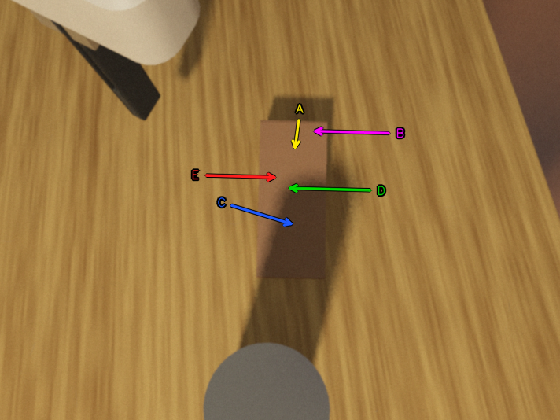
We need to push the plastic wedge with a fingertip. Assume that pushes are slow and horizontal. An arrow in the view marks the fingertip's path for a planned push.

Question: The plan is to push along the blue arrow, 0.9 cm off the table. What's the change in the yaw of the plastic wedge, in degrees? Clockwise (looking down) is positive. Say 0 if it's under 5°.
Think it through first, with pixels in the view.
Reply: The push goes from (231, 205) to (291, 223).
In the view, it goes mostly right.
The center of mass is at (291, 183).
The push's line passes below the center of mass.
Pushing right, below the center of mass, turns it counterclockwise.
Answer: -35
